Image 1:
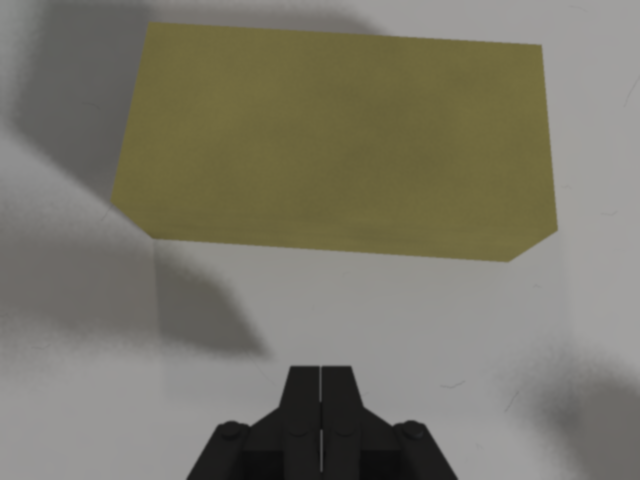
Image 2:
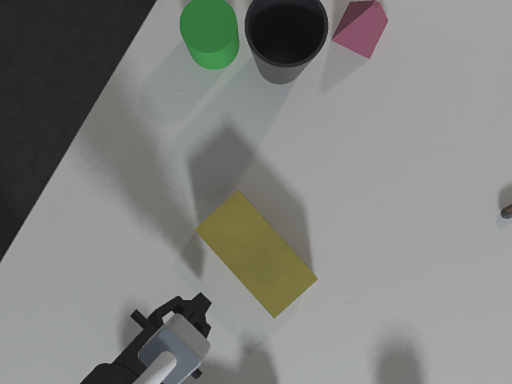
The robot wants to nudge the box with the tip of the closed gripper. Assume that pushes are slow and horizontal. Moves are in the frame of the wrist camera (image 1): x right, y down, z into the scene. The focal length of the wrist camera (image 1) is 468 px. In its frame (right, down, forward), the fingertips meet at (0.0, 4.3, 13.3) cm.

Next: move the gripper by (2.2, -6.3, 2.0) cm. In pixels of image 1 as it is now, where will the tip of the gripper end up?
(387, 178)

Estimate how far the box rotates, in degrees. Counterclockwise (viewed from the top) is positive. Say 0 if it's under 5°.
17

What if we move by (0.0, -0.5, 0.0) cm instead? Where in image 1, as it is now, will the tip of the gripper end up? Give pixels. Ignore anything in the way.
(320, 373)

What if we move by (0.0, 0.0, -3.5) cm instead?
(321, 445)

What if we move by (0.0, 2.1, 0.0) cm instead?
(320, 466)

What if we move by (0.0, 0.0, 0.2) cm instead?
(320, 389)

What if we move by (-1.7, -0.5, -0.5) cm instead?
(259, 380)
